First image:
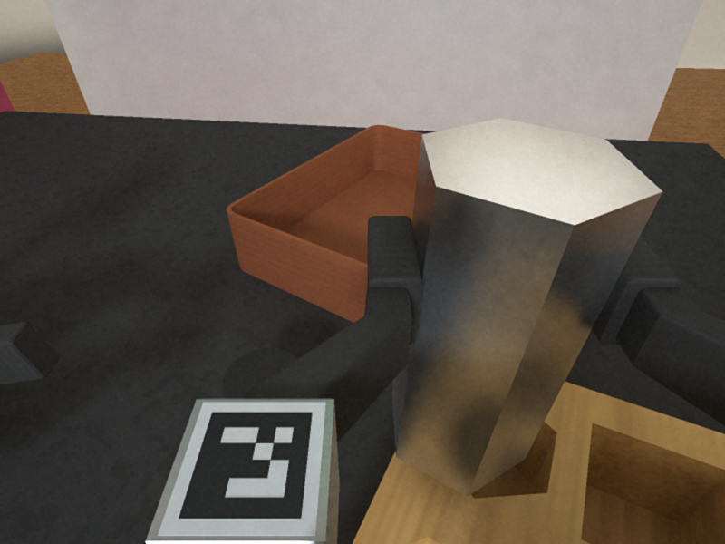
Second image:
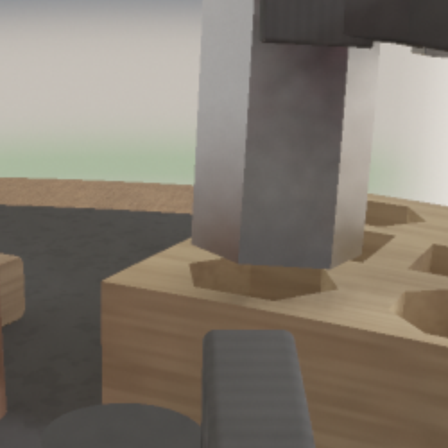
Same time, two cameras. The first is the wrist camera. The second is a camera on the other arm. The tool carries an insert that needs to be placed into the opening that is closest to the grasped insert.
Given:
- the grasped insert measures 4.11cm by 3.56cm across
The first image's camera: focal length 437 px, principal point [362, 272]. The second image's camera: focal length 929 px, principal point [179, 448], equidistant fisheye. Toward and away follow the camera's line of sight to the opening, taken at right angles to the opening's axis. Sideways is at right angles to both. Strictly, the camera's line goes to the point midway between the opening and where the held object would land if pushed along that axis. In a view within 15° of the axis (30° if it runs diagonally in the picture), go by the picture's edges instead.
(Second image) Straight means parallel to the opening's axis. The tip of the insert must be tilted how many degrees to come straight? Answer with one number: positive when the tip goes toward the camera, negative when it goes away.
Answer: -3°

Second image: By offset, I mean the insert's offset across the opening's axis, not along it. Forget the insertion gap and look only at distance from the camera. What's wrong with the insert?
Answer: Too close to the camera.

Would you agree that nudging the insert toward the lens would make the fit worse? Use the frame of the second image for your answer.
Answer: Yes

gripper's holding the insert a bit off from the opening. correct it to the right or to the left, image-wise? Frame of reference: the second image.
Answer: to the left

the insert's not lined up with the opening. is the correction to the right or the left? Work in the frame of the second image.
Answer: to the left

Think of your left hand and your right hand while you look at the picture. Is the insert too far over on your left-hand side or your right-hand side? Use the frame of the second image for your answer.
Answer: It's too far over on the right-hand side.
